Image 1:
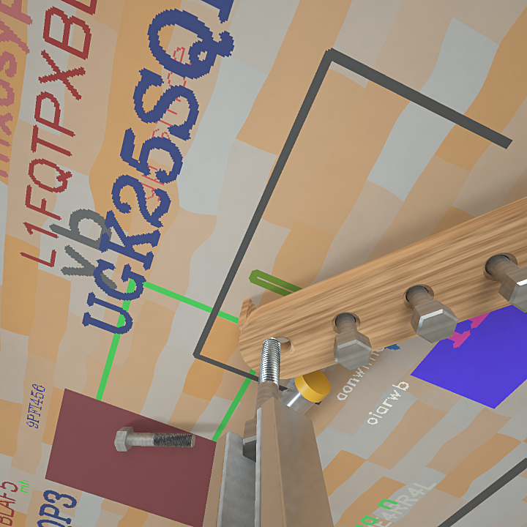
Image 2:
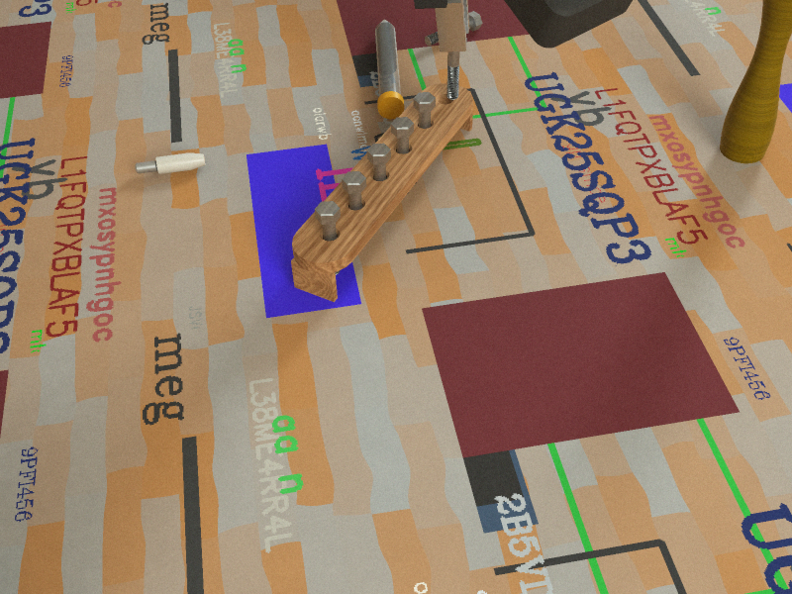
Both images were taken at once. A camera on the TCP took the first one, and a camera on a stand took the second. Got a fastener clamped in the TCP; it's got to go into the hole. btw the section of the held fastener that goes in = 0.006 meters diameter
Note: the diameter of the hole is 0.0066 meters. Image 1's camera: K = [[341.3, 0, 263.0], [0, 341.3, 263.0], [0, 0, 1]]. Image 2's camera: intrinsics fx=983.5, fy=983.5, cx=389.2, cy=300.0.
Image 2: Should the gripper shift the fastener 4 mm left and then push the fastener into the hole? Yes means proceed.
Yes. It's already straight, so go ahead.
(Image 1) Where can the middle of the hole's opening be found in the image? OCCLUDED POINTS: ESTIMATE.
(281, 347)
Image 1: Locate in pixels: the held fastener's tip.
(271, 344)
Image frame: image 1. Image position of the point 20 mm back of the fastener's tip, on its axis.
(268, 391)
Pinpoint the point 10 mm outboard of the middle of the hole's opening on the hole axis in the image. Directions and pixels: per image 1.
(280, 368)
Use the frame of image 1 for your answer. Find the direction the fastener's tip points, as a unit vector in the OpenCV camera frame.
[0.07, -0.43, 0.90]
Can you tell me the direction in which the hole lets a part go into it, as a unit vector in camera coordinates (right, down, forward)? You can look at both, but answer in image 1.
[0.08, -0.44, 0.90]
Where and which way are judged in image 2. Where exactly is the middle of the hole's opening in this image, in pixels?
(444, 99)
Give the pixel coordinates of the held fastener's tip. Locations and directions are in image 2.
(452, 96)
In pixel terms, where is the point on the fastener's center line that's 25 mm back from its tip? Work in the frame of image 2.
(453, 53)
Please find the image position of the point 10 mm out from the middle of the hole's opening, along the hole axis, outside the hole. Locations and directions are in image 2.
(445, 82)
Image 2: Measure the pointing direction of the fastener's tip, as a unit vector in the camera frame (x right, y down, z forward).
[0.03, 0.69, 0.73]
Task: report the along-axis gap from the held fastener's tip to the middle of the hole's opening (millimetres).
2 mm
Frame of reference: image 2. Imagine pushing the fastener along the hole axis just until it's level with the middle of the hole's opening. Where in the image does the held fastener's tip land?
(452, 99)
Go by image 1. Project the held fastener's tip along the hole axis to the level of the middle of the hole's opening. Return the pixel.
(272, 341)
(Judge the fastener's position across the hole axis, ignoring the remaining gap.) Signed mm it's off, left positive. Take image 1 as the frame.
3 mm
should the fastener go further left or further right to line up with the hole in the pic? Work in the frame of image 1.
further right
